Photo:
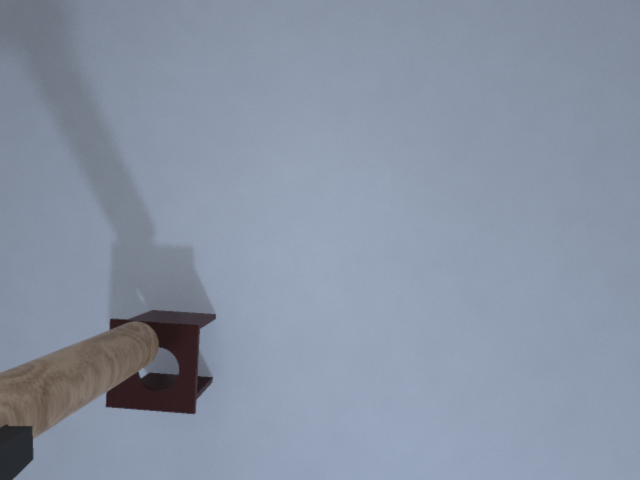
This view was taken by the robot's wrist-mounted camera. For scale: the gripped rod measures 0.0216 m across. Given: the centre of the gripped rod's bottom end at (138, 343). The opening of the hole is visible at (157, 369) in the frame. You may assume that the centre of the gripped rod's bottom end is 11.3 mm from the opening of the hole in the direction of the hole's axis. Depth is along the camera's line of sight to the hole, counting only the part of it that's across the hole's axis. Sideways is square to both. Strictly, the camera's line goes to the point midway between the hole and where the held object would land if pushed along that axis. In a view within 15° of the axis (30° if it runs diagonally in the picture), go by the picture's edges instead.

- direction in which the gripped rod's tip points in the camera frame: [0.05, 0.00, 1.00]
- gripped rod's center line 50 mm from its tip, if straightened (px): (58, 384)
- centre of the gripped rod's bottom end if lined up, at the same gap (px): (145, 377)
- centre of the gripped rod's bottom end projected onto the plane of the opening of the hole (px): (150, 337)
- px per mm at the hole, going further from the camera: 2.0
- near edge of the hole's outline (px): (175, 358)
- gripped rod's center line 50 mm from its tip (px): (59, 384)
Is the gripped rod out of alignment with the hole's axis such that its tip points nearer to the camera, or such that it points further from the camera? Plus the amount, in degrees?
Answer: 0°
